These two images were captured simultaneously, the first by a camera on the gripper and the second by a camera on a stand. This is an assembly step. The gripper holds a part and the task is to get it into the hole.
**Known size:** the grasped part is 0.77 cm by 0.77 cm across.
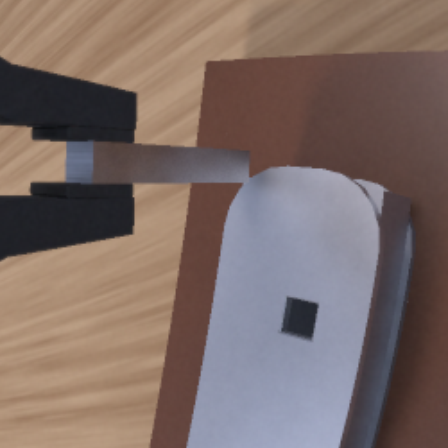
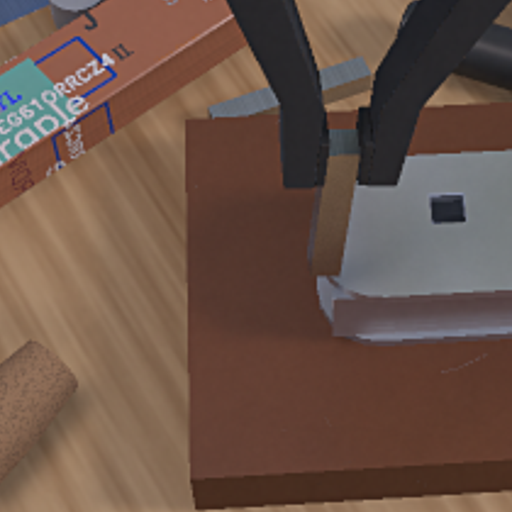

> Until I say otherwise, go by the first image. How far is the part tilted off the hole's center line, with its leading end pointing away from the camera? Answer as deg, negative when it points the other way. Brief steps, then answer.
Leading end at [236, 166]
50 mm back along its center line: [81, 162]
If it were straight, that would be at [78, 133]
The difference has a component of 4.1 px nearer to the camera
At about 3.41 px/mm, that's 4.1 / 3.41 = 1.2 mm
Its back end leans asin(1.2 / 50) = 1° that way, so its leading end points further from the camera
So: +1
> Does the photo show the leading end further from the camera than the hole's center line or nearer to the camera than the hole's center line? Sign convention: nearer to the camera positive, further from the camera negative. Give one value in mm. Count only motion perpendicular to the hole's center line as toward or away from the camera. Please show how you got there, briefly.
The first image: leading end at [236, 166], hole at [298, 318]
The second image: leading end at [323, 264], hole at [447, 208]
Let g be the gap along the axis, d the offset away from the first image's camera, and s the offset downward in the first image
s ≈ -35.8 mm
In the first image it looks 9.6 mm out along the axis: 0.5 g + 0.84 d + 0.21 s = 9.6
In the second image it looks -16.5 mm out along the axis: 0.56 g - 0.81 d + 0.2 s = -16.5
Solving: g = 6.9 mm, d = 16.3 mm
So: -16.3
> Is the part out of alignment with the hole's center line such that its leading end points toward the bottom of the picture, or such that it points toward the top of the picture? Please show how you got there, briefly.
Leading end at [236, 166]
50 mm back along its center line: [81, 162]
If it were straight, that would be at [78, 133]
The difference has a component of 29.3 px toward the bottom of the picture
At about 5.32 px/mm, that's 29.3 / 5.32 = 5.5 mm
Its back end leans asin(5.5 / 50) = 6° that way, so its leading end points toward the top of the picture
So: up
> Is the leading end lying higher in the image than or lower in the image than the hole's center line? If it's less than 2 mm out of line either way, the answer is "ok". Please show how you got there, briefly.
Leading end at [236, 166], hole at [298, 318]
Gap along the axis ≈ 7.1 mm
Pushed straight in, it lands at [252, 169]
Its miss has a component of 146.4 px toward the top of the picture
Scale that way ≈ 4.09 px/mm
Offset = 146.4 / 4.09 = 35.8 mm
So: higher
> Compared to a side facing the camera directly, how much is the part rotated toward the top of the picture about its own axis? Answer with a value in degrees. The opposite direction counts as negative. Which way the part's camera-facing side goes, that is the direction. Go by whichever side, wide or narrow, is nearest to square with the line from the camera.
0
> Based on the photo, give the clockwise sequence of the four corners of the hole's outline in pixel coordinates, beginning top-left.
[286, 296], [317, 303], [311, 340], [280, 331]
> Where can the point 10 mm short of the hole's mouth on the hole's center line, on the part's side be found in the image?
[276, 321]
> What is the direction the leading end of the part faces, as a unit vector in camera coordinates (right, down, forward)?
[0.75, 0.00, 0.67]
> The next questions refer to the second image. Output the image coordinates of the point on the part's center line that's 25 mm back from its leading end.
[332, 206]
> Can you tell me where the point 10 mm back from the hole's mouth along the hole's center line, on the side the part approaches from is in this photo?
[449, 186]
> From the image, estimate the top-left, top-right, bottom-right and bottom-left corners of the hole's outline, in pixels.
[429, 195], [462, 193], [465, 221], [432, 222]
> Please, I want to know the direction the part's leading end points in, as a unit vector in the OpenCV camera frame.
[-0.11, 0.57, 0.81]
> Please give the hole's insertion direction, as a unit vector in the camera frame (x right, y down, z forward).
[0.00, 0.54, 0.84]
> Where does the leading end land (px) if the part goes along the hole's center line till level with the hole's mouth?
[323, 278]
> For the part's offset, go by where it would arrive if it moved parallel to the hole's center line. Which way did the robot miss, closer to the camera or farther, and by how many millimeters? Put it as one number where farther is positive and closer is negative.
-22.6 mm
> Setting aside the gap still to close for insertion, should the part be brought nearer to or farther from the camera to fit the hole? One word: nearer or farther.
farther
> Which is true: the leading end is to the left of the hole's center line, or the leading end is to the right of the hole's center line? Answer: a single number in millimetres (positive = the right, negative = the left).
-32.1
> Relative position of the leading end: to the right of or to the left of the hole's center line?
left
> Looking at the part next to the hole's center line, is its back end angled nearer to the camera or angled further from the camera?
further
